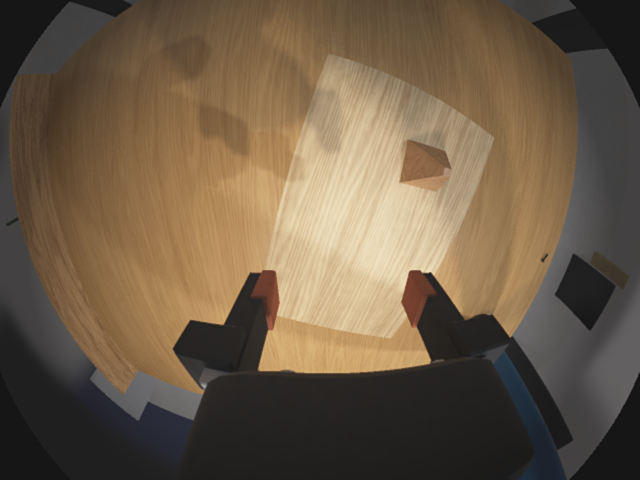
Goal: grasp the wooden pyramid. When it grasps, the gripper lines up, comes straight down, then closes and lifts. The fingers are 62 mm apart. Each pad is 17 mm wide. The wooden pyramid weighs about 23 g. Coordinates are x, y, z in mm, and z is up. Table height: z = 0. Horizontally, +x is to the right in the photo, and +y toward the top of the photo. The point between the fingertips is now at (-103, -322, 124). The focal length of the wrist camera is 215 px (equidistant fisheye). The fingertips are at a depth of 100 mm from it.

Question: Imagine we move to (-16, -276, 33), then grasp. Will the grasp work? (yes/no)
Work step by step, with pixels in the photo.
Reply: Open fingertips: (401, 172) and (461, 179)
Their height above the table: 33 mm
Way in: clear.
The fingers overlap it by 15 mm from their tips.
Width at the pads: 19 mm
Once gripped, the pads press on it about 25° from head-on.
Weight: about 23 g
Center of mass: (429, 167), 3 mm horizontally from the middle of where it's gripped
The pads can hold that.
Answer: yes
